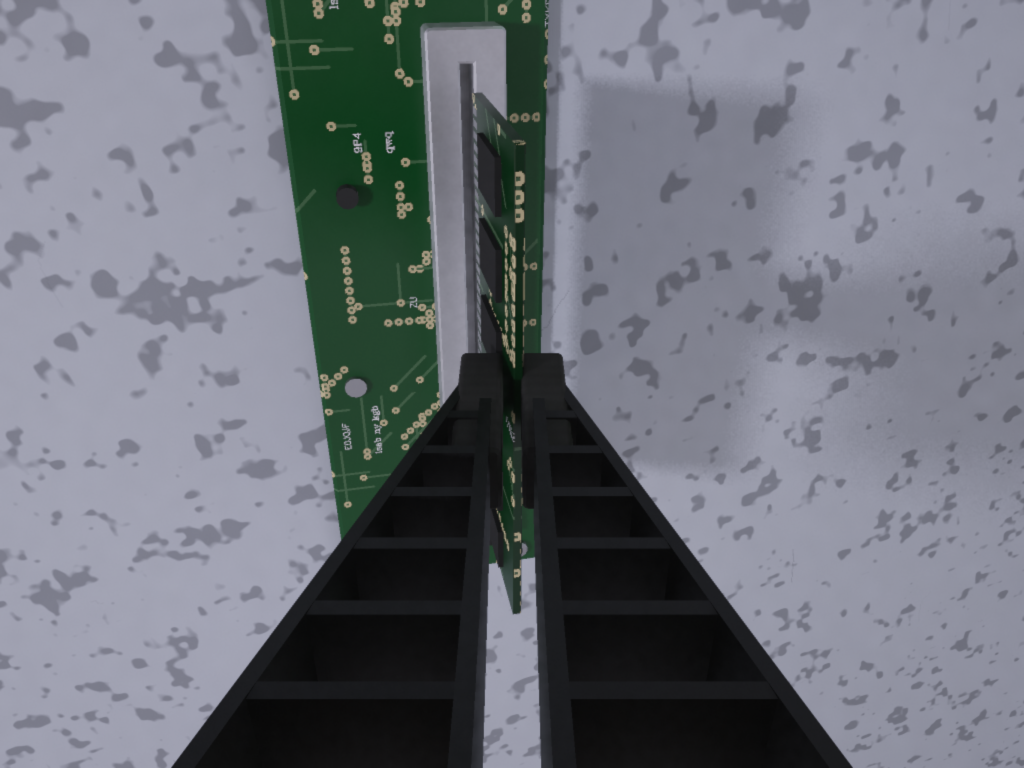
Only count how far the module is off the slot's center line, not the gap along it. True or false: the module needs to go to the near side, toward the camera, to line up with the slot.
True

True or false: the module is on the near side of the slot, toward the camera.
False

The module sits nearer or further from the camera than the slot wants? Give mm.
Further, 2.4 mm.
